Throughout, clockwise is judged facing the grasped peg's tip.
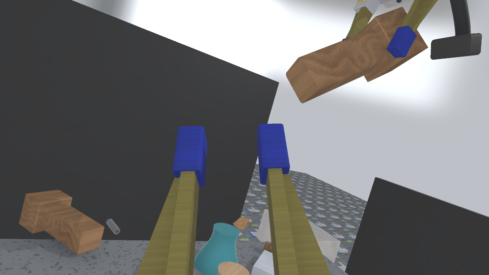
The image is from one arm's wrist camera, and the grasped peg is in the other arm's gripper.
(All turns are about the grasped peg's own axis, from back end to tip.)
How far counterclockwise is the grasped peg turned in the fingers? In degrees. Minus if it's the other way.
26
